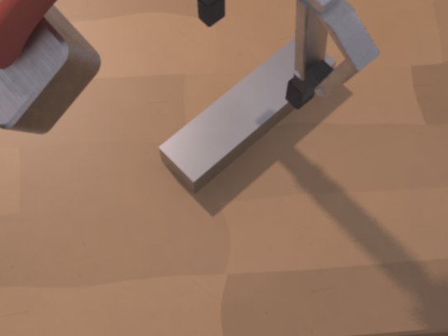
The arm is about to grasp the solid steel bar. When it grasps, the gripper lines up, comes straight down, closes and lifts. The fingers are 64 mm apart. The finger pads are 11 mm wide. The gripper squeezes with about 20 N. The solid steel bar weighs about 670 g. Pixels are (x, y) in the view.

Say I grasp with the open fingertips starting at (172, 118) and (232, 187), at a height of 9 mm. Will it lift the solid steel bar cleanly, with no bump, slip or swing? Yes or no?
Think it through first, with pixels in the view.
Way in: clear.
The fingers overlap it by 11 mm from their tips.
Width at the pads: 33 mm
Once gripped, the pads press on it about 5° from head-on.
Weight: about 670 g
Center of mass: (249, 110), 44 mm horizontally from the middle of where it's gripped
That's more twist than the pads can resist.
Answer: No
